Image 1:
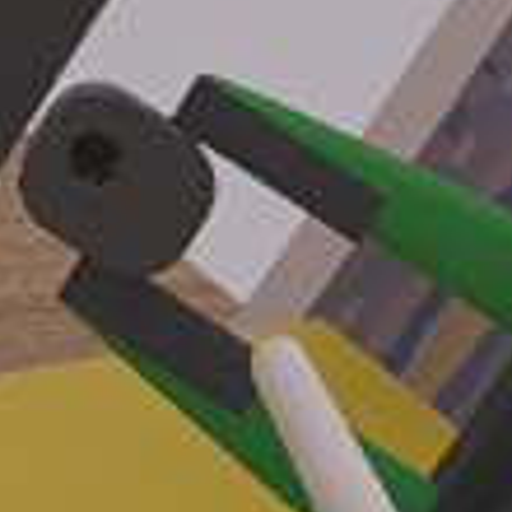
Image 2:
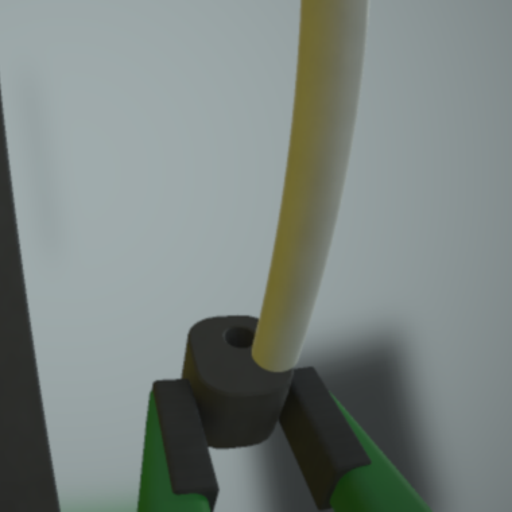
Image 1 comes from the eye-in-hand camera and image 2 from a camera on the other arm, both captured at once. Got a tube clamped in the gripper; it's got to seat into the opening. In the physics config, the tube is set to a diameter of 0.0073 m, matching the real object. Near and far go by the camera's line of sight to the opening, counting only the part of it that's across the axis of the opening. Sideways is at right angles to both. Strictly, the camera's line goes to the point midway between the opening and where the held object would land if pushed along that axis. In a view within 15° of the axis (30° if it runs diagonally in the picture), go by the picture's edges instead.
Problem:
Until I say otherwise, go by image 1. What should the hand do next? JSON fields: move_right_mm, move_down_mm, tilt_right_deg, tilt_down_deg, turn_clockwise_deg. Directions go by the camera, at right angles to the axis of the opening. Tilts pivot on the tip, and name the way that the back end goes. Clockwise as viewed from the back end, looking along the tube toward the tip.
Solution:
{"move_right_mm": -23.3, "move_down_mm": -23.1, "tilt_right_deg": -3, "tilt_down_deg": -5, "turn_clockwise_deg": 0}
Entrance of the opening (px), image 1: (95, 159)
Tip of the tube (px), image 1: (278, 363)
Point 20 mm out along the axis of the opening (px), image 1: (98, 179)
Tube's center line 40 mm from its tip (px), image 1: (342, 486)
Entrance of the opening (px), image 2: (240, 336)
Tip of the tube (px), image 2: (275, 353)
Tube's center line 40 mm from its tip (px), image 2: (327, 91)
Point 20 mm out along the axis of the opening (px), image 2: (255, 262)
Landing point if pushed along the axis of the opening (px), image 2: (244, 451)
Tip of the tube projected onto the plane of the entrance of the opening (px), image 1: (256, 322)
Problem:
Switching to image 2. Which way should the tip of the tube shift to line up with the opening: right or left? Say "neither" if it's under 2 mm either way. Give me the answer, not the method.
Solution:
Left
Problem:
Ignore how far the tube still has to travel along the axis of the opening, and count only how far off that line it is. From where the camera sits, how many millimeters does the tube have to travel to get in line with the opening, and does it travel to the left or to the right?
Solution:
7.0 mm, to the left
